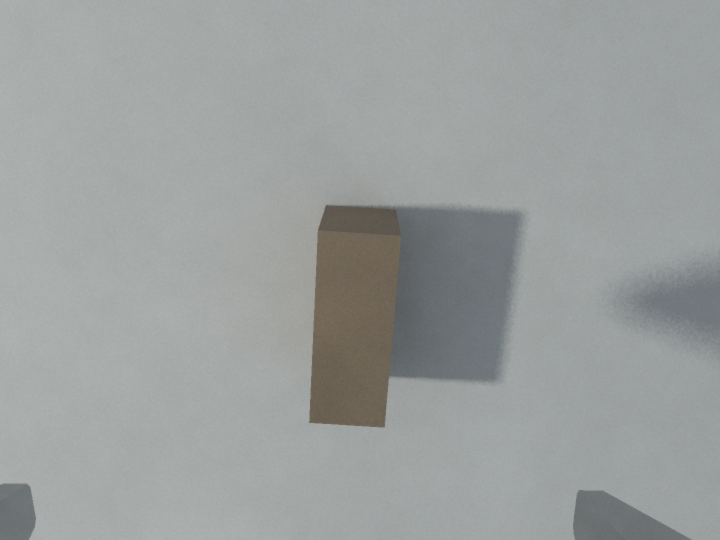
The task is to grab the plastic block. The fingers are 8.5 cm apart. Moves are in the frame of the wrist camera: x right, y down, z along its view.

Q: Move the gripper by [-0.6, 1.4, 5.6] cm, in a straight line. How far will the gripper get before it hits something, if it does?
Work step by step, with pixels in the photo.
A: Path of the gripper's tip: [302, 506] to [298, 481]
Height above the table: 10.8 cm to 5.9 cm
Nothing is in the way.
Answer: All the way

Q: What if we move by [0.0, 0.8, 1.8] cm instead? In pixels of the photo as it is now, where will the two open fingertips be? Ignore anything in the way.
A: [82, 510] and [542, 516]

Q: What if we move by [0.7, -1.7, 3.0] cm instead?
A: [141, 365] and [557, 369]
